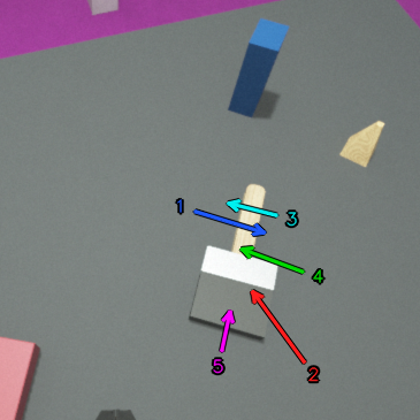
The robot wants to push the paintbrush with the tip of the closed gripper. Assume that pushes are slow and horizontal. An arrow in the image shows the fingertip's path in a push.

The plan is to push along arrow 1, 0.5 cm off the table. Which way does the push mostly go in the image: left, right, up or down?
right

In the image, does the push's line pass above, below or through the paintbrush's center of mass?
Above it

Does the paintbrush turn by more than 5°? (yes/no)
yes
